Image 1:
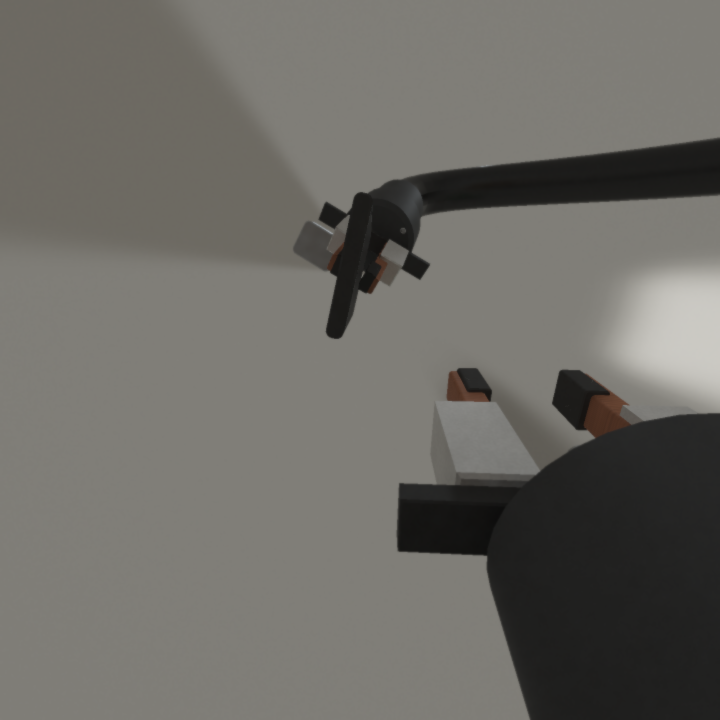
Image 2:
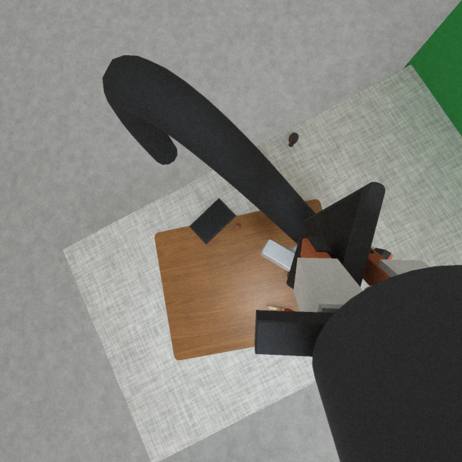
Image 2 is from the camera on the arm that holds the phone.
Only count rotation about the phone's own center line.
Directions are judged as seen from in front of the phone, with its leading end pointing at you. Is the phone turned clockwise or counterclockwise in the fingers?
counterclockwise
